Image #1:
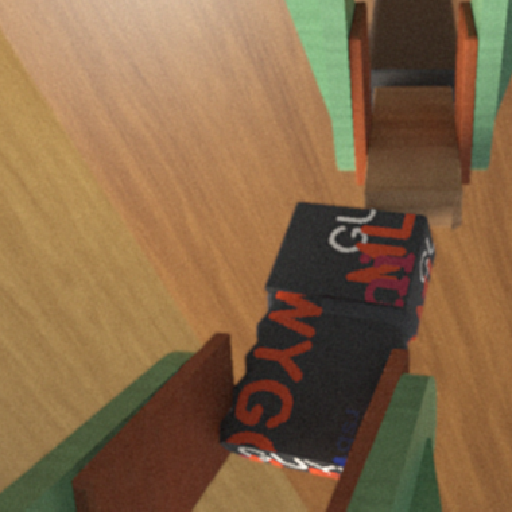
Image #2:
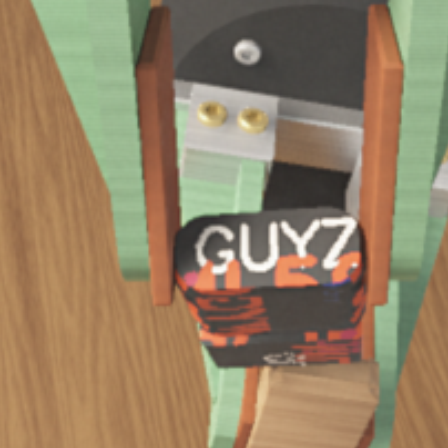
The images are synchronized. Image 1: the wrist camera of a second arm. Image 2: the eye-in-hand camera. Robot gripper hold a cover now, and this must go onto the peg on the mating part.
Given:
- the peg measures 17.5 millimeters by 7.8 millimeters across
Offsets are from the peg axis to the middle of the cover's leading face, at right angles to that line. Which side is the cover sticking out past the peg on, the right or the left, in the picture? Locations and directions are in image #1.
left
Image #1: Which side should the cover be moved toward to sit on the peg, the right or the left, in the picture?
right
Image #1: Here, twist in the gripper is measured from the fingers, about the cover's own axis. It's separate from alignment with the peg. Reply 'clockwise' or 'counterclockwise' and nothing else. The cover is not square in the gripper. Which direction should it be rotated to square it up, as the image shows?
clockwise
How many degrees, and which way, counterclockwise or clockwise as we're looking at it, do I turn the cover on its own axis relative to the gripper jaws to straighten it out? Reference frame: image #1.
2 degrees clockwise
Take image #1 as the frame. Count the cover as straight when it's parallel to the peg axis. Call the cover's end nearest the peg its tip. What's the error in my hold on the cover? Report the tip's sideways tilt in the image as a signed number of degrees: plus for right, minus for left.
11°
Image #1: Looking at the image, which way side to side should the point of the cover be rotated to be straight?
Left
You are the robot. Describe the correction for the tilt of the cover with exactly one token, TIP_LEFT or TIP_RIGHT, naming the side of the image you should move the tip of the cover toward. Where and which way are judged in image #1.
TIP_LEFT
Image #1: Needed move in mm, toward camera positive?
-1.9 mm
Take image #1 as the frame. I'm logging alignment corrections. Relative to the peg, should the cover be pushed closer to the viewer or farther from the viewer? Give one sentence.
It should be pushed farther from the viewer.
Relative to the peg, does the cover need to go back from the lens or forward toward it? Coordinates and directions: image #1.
Back from the lens, 1.9 mm.
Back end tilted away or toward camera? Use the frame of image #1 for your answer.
away
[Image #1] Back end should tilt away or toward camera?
toward
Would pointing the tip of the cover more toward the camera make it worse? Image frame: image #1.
Yes
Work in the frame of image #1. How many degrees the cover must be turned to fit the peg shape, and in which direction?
6° clockwise
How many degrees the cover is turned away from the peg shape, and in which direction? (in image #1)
6° counterclockwise
